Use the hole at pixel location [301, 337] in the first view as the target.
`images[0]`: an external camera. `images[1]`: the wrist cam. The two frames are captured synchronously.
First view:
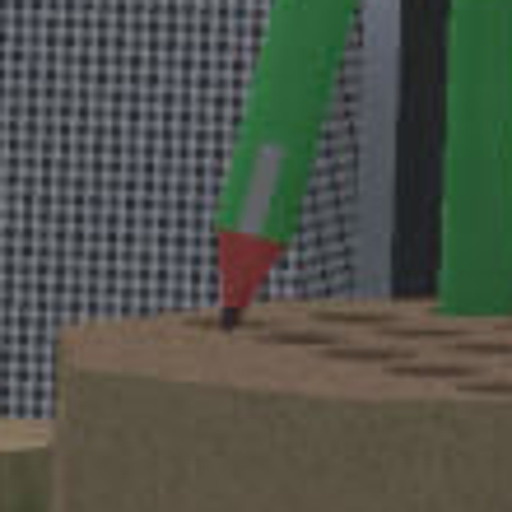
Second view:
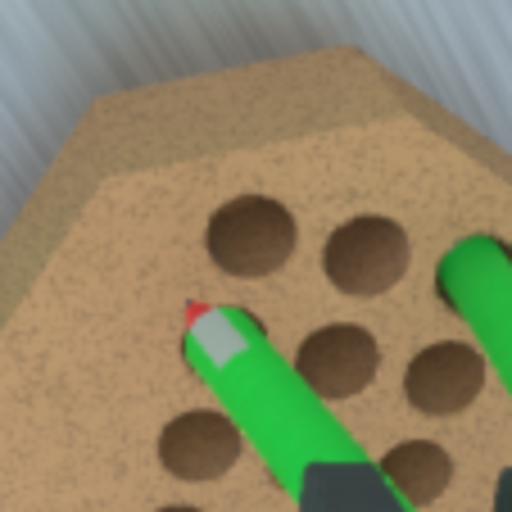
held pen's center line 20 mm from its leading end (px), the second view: [235, 360]
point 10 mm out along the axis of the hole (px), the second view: [233, 377]
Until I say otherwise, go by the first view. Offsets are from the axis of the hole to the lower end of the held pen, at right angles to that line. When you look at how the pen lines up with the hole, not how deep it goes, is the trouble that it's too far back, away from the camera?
Yes
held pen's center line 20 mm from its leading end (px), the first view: [264, 190]
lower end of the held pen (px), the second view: [187, 302]
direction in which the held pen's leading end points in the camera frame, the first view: [-0.22, 0.96, -0.20]
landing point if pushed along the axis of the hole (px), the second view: [187, 301]
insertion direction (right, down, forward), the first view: [-0.04, 1.00, -0.01]
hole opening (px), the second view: [225, 347]
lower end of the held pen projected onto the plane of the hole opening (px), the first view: [226, 334]
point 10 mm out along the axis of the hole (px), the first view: [303, 264]
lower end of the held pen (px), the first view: [226, 332]
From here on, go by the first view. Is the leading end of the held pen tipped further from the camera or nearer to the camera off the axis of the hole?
nearer
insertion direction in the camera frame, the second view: [0.01, -0.47, 0.88]
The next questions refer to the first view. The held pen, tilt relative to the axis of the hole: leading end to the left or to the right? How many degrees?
13 deg left
